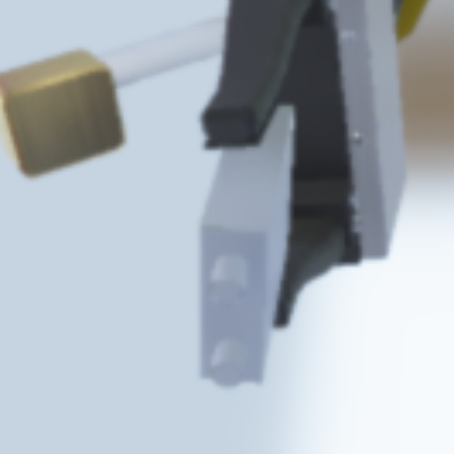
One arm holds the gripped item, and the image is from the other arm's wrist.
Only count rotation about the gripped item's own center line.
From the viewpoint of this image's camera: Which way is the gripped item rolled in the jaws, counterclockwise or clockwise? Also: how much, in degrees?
clockwise, 11°
